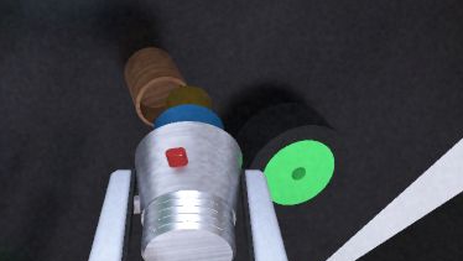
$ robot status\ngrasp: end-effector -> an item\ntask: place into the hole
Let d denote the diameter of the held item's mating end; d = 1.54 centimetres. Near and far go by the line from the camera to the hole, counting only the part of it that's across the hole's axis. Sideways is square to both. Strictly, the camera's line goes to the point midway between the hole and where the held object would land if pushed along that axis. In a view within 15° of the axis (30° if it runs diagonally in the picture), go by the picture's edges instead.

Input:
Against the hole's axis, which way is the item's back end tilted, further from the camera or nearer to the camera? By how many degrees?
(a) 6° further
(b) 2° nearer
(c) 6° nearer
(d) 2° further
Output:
a
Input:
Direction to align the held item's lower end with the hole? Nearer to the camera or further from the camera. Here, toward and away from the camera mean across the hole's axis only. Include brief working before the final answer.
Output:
Leading end at (188, 103), hole at (164, 103)
Gap along the axis ≈ 10.0 mm
Pushed straight in, it lands at (181, 90)
Its miss has a component of 4.3 px nearer to the camera
Scale that way ≈ 2.5 px/mm
Offset = 4.3 / 2.5 = 1.7 mm
Answer: further
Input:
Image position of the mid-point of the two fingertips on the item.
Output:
(188, 174)
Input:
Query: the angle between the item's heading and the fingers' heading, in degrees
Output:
0
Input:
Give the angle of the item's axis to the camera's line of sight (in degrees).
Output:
40
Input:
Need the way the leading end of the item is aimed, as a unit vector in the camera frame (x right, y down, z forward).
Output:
[0.00, -0.66, 0.76]
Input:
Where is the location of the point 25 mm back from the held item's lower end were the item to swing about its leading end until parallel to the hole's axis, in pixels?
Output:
(209, 142)
